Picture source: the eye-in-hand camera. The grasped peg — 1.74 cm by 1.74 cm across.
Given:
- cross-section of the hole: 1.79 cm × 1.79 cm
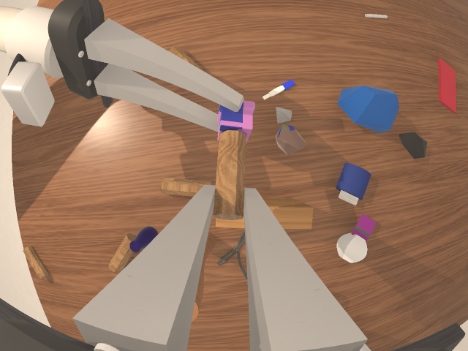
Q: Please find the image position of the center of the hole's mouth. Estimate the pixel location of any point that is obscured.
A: (234, 135)
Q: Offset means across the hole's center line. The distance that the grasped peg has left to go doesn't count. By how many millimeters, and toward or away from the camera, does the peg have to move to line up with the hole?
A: 2 mm away from the camera.
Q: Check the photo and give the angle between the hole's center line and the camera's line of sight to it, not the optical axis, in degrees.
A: 59
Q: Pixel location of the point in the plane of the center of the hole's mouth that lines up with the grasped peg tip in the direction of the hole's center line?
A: (232, 133)
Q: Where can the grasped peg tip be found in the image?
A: (232, 137)
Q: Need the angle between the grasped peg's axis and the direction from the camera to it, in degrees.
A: 59
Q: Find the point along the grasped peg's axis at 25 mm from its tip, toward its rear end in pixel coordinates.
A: (230, 171)
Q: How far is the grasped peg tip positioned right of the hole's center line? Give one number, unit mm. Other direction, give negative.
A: -1
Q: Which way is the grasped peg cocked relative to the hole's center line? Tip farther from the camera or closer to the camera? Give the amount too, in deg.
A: 0°
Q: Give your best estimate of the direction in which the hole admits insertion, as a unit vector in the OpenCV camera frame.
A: [0.04, -0.93, 0.36]
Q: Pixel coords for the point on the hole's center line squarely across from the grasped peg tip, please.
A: (233, 138)
